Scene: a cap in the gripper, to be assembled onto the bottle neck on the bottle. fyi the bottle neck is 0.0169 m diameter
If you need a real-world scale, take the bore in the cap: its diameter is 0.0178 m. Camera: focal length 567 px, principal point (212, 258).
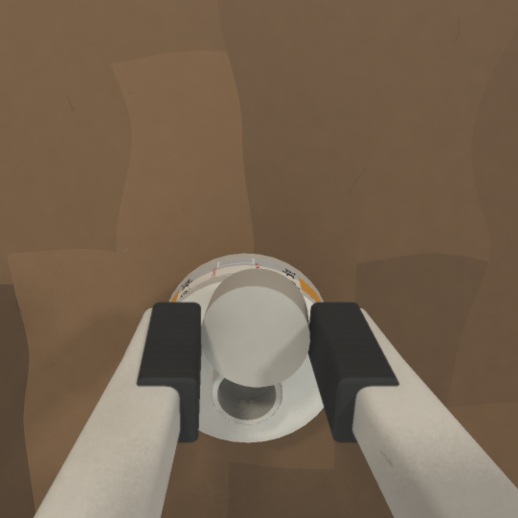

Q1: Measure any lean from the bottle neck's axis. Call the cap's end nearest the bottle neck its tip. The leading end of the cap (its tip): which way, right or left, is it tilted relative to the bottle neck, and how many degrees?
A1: Right, 4°

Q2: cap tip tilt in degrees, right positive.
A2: 4

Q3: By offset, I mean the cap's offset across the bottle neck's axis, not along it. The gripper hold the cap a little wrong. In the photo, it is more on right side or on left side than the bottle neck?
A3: Right side

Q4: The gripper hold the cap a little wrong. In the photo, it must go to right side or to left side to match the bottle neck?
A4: Left side

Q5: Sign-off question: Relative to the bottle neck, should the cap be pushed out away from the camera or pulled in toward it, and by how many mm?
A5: Out away from the camera, 21.5 mm

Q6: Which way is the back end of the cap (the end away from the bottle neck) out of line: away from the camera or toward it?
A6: Toward it

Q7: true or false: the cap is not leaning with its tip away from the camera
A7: false
